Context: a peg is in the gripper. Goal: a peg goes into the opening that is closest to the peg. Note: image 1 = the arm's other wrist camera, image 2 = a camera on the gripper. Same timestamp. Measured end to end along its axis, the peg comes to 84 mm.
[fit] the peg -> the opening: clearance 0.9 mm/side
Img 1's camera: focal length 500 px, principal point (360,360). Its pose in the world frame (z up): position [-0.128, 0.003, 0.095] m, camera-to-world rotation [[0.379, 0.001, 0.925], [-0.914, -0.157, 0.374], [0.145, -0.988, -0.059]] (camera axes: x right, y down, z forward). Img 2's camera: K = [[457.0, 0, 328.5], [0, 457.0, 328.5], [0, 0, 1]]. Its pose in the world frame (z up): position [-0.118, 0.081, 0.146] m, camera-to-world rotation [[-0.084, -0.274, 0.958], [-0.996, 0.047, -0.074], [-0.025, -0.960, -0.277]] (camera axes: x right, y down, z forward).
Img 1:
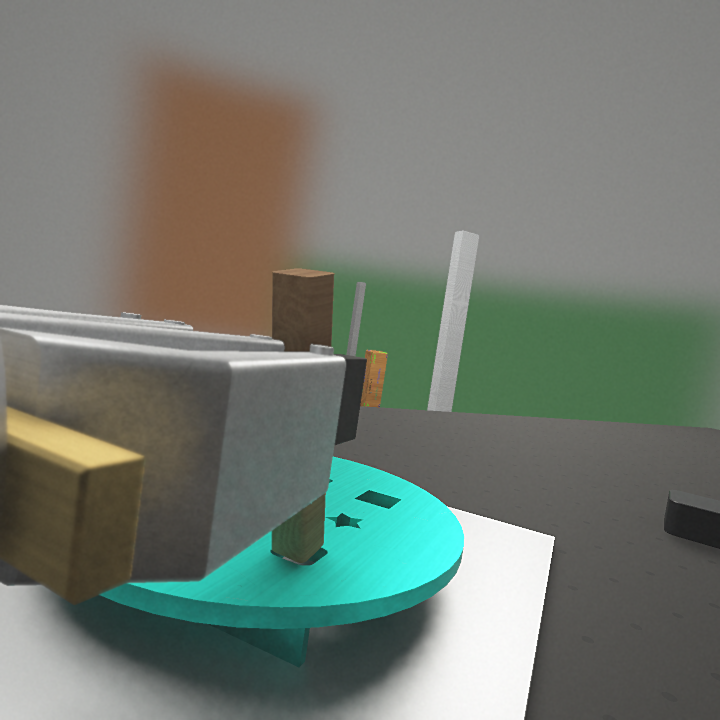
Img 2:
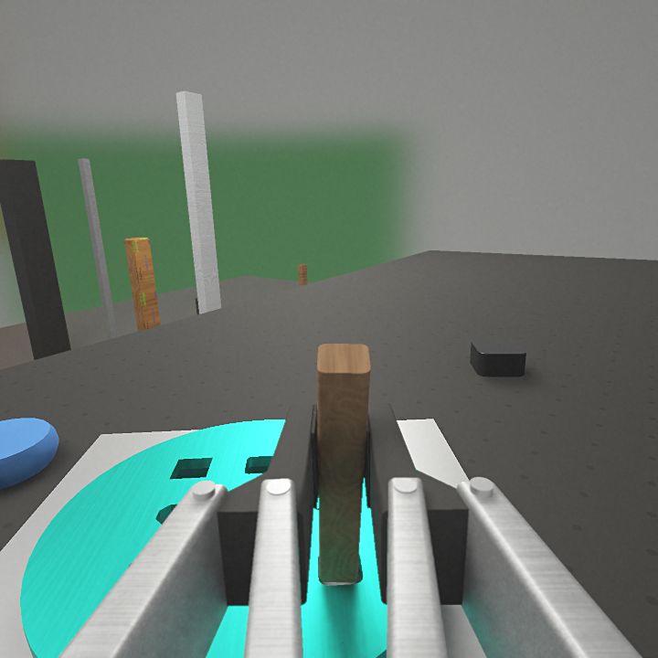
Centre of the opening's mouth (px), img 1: (299,551)
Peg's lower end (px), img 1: (298,545)
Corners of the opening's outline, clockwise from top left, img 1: (266,551), (292,536), (331,550), (307,567)
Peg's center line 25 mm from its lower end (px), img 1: (299,474)
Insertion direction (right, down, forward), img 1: [-0.15, 0.99, 0.06]
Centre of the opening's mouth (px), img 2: (339,566)
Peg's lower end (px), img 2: (338,563)
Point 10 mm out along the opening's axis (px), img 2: (339,542)
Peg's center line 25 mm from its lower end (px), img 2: (339,515)
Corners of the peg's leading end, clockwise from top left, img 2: (319,546), (356,546), (358,582), (318,582)
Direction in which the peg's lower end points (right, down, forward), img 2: [0.00, 0.86, 0.51]
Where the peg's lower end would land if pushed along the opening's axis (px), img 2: (338,568)
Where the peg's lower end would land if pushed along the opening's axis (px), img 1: (297,551)

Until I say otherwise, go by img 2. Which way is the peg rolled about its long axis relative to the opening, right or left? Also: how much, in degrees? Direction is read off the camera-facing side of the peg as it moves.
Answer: 4° left

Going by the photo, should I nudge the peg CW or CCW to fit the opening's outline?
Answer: Nudge it 4° CCW.

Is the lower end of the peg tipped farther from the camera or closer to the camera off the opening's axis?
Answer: Farther
